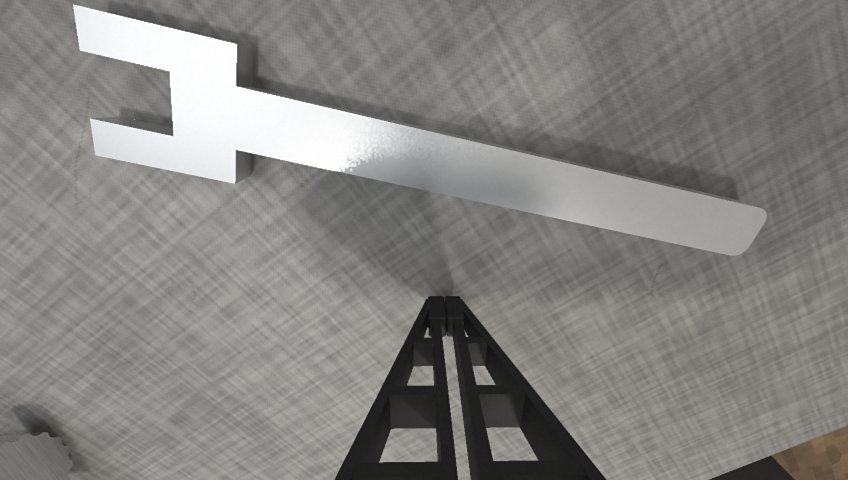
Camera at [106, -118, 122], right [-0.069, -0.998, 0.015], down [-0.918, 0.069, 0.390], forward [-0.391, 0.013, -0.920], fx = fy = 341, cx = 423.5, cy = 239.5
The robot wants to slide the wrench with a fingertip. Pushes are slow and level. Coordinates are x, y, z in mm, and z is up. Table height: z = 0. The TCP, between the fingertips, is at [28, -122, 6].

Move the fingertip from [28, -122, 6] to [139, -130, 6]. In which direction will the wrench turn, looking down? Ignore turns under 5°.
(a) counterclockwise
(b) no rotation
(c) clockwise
a
